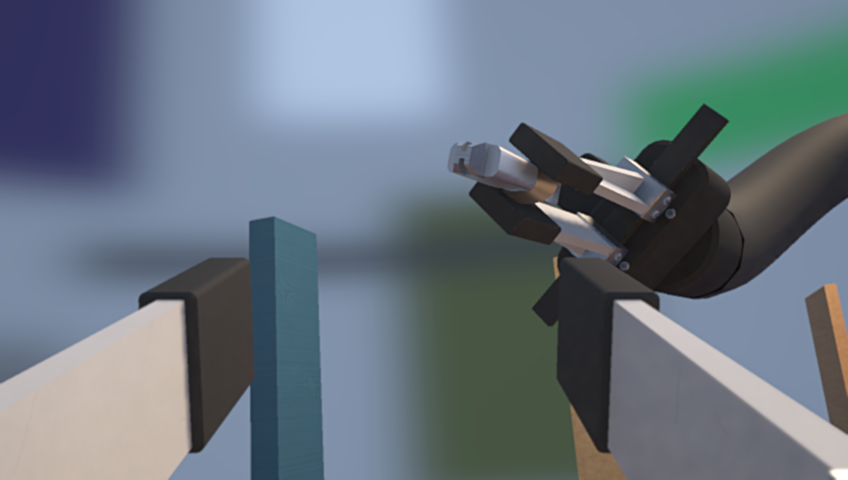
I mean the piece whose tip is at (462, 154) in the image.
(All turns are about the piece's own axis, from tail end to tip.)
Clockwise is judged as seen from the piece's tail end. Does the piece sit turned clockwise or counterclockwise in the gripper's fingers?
Clockwise
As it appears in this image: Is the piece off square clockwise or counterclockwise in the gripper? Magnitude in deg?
Counterclockwise, 32 degrees
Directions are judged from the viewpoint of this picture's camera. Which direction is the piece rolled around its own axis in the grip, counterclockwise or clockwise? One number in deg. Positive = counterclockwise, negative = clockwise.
32
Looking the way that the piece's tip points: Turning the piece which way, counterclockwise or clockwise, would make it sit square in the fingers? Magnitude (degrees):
Counterclockwise, 32 degrees
